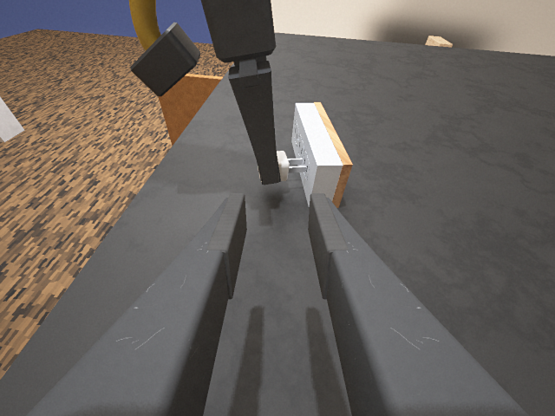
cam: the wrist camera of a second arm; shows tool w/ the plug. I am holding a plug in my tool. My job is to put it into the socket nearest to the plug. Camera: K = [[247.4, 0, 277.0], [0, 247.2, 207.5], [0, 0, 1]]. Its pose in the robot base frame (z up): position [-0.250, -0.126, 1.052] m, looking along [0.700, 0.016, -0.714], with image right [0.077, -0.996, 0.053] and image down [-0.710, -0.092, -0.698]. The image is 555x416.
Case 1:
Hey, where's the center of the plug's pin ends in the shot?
(303, 165)

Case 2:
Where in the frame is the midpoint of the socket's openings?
(305, 165)

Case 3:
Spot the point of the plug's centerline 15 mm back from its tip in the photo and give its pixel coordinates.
(289, 165)

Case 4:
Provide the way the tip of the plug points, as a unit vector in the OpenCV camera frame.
[0.98, -0.08, 0.19]

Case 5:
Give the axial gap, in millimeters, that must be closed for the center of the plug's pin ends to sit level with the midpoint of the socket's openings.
1.8 mm

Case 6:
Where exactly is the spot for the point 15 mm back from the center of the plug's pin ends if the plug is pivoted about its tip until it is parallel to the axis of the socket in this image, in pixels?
(288, 165)

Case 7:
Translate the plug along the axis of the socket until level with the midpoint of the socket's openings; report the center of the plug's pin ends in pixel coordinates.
(305, 165)

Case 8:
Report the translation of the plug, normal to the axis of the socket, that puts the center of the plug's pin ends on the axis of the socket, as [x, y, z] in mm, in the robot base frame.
[-0.2, 0.0, 0.1]

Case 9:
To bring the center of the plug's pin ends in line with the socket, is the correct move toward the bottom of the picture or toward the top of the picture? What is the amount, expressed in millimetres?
0.0 mm

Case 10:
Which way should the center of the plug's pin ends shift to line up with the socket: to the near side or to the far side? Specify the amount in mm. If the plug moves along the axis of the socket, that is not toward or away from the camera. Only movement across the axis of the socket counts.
Can't tell exactly from this view: probably between 12.0 mm to the near side and 7.0 mm to the far side. I'd look again from closer, or from another side.

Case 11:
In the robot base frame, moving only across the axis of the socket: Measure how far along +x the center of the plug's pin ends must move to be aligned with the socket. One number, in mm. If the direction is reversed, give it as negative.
-0.2

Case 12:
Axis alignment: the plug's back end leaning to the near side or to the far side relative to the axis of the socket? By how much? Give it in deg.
5 degrees to the near side

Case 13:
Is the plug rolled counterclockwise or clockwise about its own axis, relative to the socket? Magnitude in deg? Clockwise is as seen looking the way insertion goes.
Unclear from this view: somewhere between 14 degrees clockwise and 18 degrees counterclockwise. I'd look again from closer, or from another side.
